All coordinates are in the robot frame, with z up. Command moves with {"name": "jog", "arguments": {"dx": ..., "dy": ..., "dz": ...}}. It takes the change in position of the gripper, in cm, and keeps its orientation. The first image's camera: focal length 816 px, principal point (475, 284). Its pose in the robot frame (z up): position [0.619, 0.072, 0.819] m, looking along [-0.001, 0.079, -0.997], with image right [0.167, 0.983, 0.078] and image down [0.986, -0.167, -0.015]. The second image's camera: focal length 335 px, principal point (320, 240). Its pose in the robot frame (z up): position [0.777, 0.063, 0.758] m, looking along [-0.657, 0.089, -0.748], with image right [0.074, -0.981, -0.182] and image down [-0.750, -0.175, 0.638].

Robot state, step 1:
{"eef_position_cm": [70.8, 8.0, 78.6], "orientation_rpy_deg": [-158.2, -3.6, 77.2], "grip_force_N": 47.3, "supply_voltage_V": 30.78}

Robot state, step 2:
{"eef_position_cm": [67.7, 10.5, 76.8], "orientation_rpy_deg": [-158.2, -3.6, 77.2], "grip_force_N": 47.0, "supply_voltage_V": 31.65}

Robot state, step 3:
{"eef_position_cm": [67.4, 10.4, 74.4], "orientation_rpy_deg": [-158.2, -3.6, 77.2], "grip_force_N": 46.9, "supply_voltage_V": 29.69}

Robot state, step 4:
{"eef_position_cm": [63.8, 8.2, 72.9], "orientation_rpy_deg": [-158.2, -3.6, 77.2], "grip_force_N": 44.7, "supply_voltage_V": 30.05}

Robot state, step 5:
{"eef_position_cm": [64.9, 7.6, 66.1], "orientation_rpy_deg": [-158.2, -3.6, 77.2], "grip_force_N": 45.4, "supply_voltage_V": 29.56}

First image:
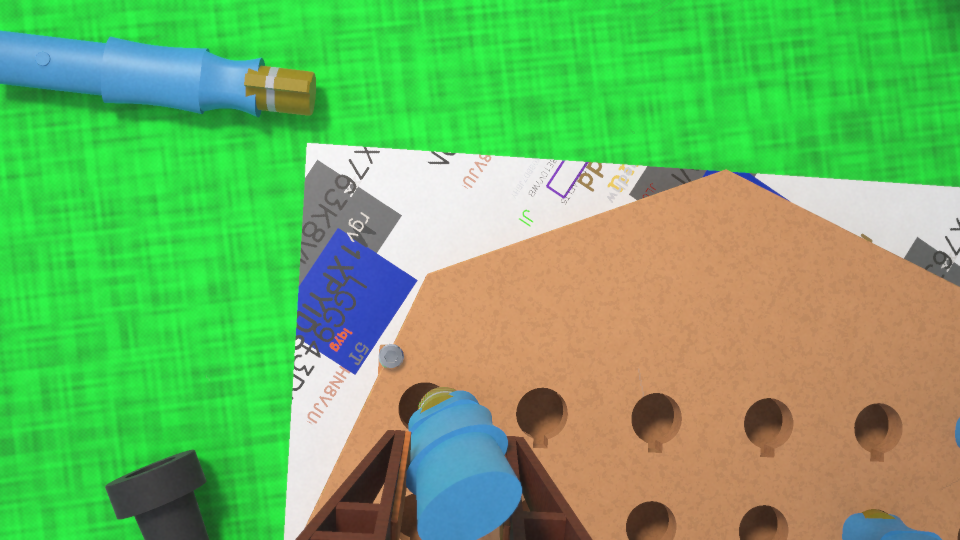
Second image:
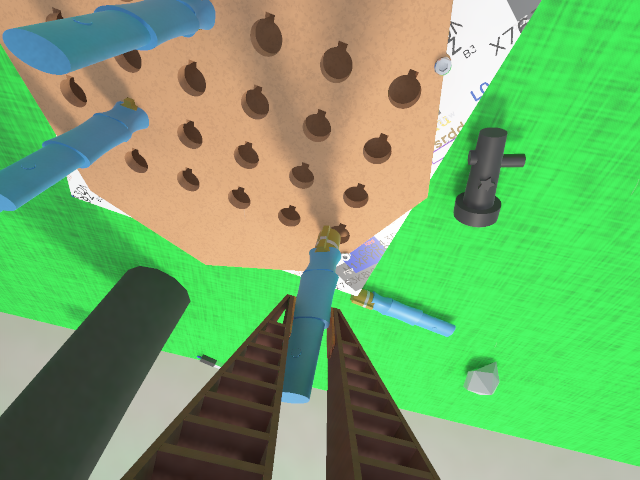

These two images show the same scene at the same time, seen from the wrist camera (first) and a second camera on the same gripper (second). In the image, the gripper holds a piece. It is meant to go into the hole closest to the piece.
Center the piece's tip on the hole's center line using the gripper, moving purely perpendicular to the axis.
{"name": "jog", "arguments": {"dx": -0.1, "dy": -0.5, "dz": 0.0}}
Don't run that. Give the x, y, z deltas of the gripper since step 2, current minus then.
[-2.8, -2.9, -10.7]
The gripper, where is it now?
[64.9, 7.6, 66.1]
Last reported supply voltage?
29.56 V
